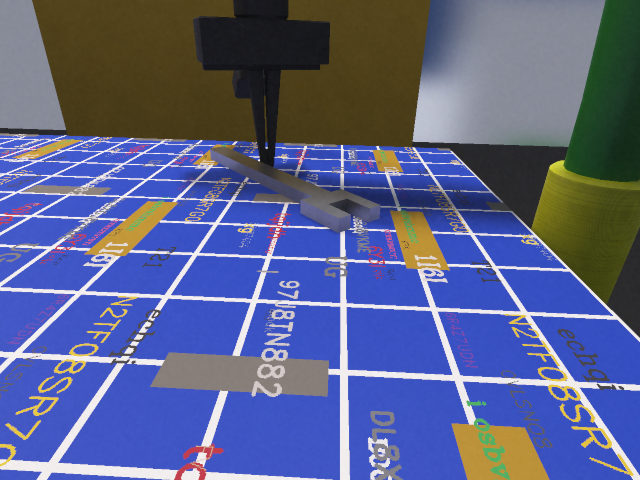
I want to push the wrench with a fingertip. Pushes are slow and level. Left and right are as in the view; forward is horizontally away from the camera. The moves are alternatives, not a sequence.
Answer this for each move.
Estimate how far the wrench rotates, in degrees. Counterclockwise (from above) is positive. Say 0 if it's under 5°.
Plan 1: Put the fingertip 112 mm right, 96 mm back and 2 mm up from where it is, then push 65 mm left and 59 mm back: -26
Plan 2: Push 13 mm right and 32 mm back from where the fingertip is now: 0
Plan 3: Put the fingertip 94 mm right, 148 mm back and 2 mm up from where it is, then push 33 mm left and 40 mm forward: 0
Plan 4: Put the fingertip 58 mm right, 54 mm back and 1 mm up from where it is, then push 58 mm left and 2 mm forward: 0
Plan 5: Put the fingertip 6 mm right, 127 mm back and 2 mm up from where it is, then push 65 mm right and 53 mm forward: 19
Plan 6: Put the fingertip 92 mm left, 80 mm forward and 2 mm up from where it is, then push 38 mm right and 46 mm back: 0
